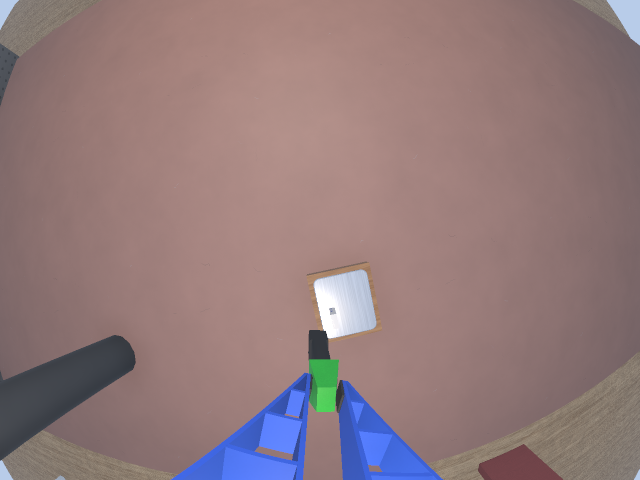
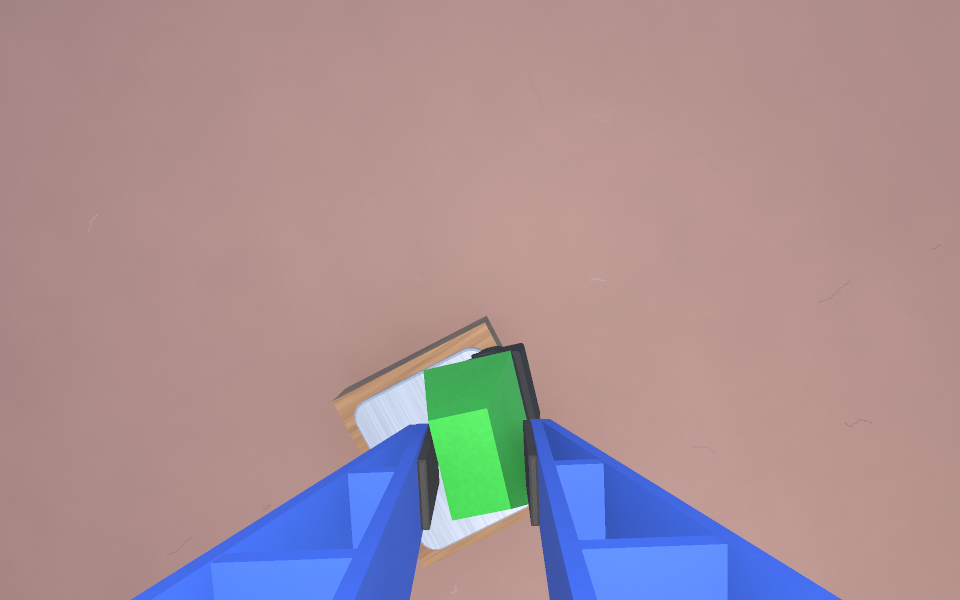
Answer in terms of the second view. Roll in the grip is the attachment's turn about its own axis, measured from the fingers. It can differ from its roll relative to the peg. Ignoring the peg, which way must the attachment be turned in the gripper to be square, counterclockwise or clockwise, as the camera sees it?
It must be turned clockwise in the gripper.
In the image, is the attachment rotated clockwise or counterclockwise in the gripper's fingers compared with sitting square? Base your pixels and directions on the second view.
counterclockwise
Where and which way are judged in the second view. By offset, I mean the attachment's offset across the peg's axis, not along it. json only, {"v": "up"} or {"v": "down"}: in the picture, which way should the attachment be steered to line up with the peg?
{"v": "down"}
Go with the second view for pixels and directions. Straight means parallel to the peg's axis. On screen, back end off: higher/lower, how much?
Higher, 3°
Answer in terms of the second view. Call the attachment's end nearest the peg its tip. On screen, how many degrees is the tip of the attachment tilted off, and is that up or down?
3°, down
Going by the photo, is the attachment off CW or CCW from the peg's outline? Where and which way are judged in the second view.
It's off 14° CW.
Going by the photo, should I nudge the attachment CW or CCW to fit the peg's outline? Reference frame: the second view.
Nudge it 14° CCW.
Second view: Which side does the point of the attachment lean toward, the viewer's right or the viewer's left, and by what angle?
The viewer's right, 5°
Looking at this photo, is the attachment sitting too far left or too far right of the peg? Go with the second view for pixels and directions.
It's sitting too far right.
